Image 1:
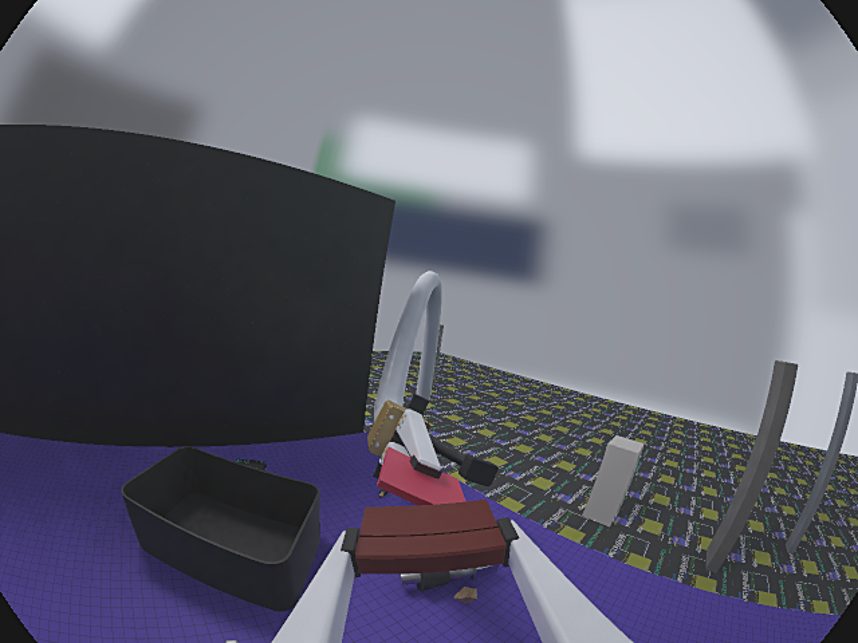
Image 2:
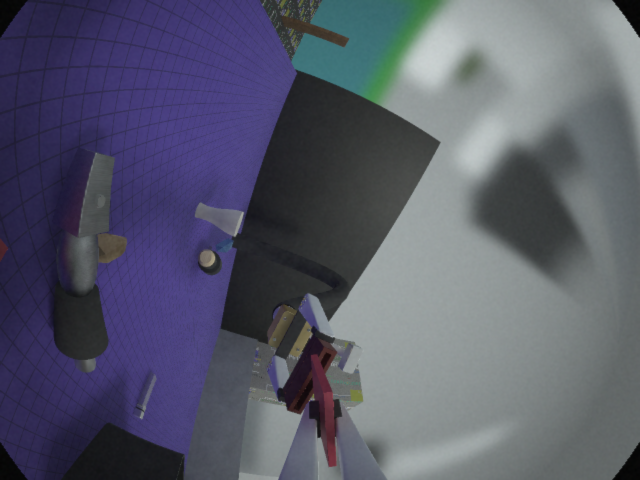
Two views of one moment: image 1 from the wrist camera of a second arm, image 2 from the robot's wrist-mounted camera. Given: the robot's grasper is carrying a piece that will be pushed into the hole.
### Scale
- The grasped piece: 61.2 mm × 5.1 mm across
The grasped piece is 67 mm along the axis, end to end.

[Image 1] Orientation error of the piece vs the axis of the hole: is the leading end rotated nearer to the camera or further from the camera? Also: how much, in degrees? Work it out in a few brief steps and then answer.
Leading end at (425, 504)
30 mm back along its center line: (423, 484)
If it were straight, that would be at (423, 480)
The difference has a component of 3.8 px further from the camera
At about 1.23 px/mm, that's 3.8 / 1.23 = 3.1 mm
Its rear end leans asin(3.1 / 30) = 6° that way, so its leading end points nearer to the camera
Answer: nearer, 6°

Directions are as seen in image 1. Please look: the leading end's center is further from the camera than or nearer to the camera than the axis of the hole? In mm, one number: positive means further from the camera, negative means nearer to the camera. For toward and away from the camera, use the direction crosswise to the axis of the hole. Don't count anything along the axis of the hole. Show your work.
Image 1: leading end at (425, 504), hole at (426, 513)
Image 2: leading end at (316, 387), hole at (311, 383)
Let g be the gap along the axis, d the offset away from image 1's camera, and s the offset to the right in image 1
s ≈ -0.2 mm
In image 1 it looks 5.7 mm out along the axis: 0.58 g - 0.81 d = 5.7
In image 2 it looks 2.0 mm across the axis (right is positive): -0.67 d + 0.74 s = 2.0
Solving: g = 5.4 mm, d = -3.2 mm
Answer: -3.2

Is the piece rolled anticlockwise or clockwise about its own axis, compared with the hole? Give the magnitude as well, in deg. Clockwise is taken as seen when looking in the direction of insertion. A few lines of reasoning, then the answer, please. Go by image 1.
Across its leading end, its midline runs from (378, 483) to (470, 522)
Matched to the hole, that would run from (373, 506) to (477, 499)
So it's rolled about 31° anticlockwise
Answer: anticlockwise, 31°

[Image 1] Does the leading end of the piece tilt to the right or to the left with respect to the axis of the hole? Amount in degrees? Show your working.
Leading end at (425, 504)
30 mm back along its center line: (423, 484)
If it were straight, that would be at (423, 480)
The difference has a component of 0.1 px to the right
At about 1.48 px/mm, that's 0.1 / 1.48 = 0.1 mm
Its rear end leans asin(0.1 / 30) = 0° that way
Answer: 0°
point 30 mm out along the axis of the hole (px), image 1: (424, 488)
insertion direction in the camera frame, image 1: [0.06, 0.01, -1.00]
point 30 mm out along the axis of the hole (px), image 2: (319, 401)
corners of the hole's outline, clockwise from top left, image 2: (325, 352), (331, 354), (298, 410), (292, 408)
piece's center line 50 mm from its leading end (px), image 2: (326, 419)
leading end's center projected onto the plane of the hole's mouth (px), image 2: (315, 384)
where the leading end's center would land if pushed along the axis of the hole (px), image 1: (425, 509)

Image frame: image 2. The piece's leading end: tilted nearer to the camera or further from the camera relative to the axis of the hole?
further
